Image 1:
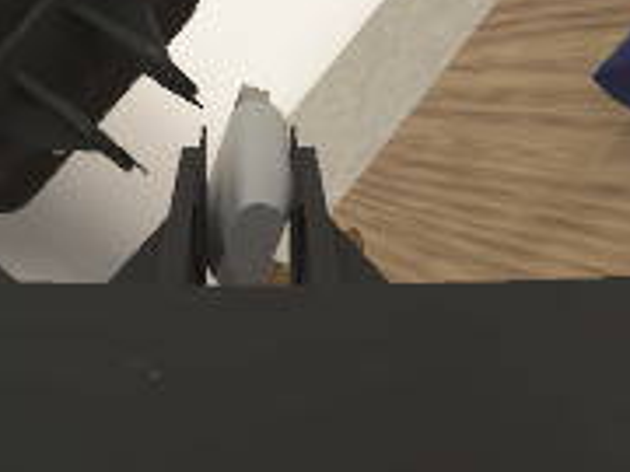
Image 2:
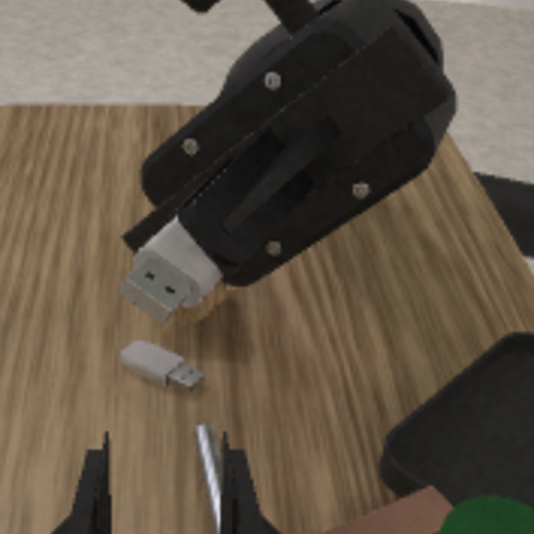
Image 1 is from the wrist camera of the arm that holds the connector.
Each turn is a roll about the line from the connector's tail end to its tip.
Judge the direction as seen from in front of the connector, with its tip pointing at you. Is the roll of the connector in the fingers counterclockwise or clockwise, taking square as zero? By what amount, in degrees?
18° counterclockwise
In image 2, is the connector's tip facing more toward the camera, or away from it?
Toward
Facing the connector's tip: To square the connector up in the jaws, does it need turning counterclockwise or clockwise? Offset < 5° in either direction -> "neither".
Clockwise
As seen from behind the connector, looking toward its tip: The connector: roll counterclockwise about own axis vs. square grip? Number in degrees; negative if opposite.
-18
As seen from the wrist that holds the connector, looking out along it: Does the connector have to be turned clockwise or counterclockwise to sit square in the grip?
Counterclockwise
